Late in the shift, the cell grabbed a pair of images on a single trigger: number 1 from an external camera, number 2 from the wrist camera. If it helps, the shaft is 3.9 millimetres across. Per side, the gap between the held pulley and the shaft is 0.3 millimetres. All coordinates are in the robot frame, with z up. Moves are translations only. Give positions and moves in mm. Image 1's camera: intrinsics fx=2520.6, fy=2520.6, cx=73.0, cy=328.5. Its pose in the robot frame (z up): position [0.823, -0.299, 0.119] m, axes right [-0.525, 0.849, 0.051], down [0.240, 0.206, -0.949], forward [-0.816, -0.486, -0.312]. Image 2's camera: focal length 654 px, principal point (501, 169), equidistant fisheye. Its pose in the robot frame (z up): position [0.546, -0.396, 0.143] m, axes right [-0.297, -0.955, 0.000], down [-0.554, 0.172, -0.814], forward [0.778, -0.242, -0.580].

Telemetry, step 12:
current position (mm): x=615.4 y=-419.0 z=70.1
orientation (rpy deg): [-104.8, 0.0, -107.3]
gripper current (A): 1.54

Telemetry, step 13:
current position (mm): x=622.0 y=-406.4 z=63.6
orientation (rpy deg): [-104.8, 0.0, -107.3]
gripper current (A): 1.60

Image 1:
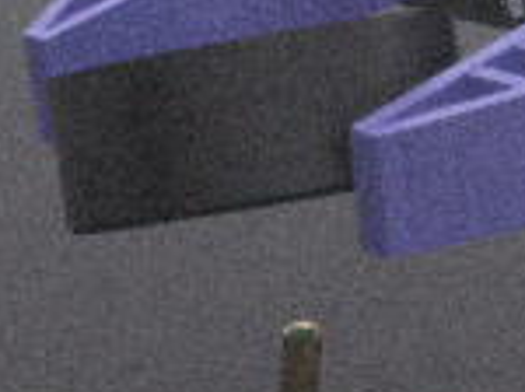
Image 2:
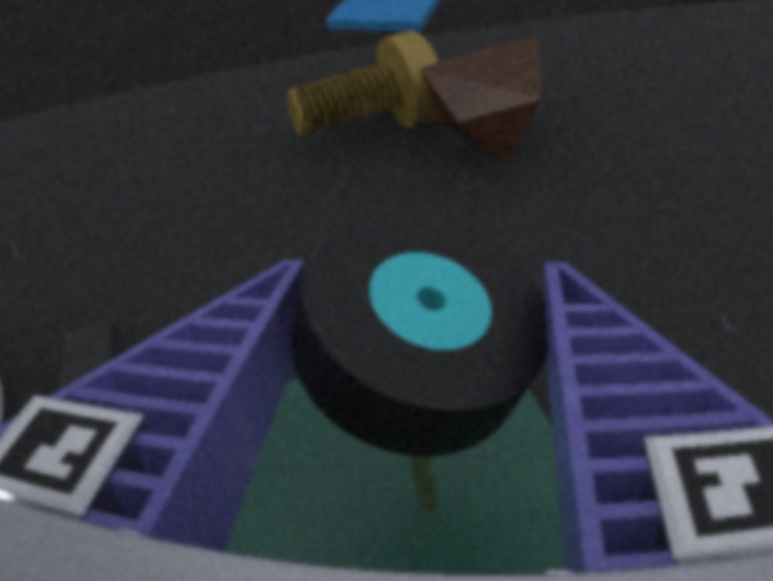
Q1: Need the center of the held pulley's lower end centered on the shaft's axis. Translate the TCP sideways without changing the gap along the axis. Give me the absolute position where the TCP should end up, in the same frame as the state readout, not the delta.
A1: x=616.1 y=-404.7 z=63.6
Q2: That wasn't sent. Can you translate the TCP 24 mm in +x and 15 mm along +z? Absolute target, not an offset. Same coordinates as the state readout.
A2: x=646.0 y=-406.4 z=78.6
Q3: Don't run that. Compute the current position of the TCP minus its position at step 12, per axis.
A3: x=6.6 y=12.6 z=-6.5
